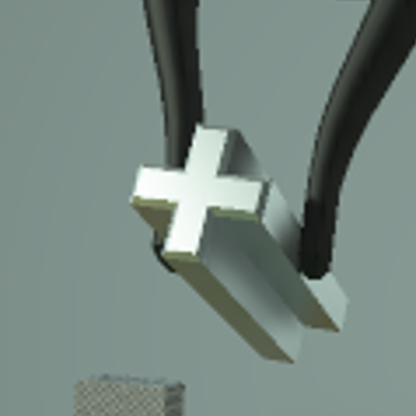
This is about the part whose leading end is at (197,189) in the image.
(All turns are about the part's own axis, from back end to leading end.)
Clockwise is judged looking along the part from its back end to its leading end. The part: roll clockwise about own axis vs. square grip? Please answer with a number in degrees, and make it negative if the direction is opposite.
-6

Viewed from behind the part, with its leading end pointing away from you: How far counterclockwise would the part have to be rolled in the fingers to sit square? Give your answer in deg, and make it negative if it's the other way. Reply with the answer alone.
-6
